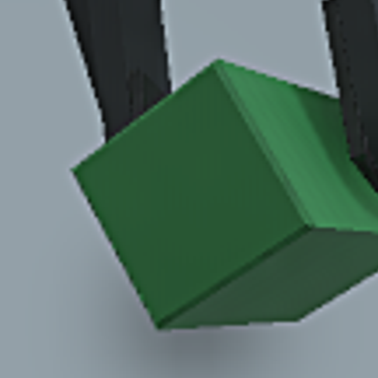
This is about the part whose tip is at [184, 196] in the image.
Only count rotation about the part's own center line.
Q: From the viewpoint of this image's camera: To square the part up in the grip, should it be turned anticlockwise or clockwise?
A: Clockwise

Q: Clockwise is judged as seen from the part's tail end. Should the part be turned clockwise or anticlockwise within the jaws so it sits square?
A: Anticlockwise

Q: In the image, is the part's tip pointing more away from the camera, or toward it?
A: Toward
